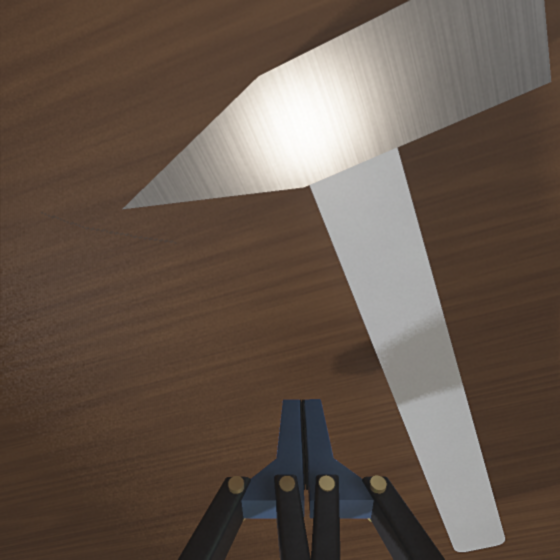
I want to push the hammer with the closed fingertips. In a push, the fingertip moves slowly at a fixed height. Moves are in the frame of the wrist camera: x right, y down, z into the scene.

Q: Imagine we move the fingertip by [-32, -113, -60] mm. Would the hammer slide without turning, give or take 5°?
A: No.

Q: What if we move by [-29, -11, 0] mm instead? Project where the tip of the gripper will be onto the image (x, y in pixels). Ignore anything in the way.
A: [225, 380]
